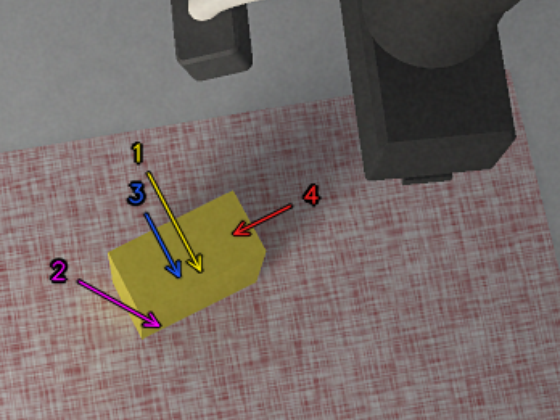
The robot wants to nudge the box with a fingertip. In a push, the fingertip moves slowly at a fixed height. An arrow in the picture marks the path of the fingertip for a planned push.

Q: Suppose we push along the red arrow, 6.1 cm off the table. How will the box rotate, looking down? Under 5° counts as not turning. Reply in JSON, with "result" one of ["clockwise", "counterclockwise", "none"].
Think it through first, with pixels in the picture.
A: The push goes from (290, 206) to (234, 233).
In the picture, it goes mostly left.
The center of mass is at (185, 267). Projected to the push's height, it's at (186, 257).
The push's line passes through the center of mass.
Pushing left, through the center of mass, slides it with almost no turn.
Answer: {"result": "none"}
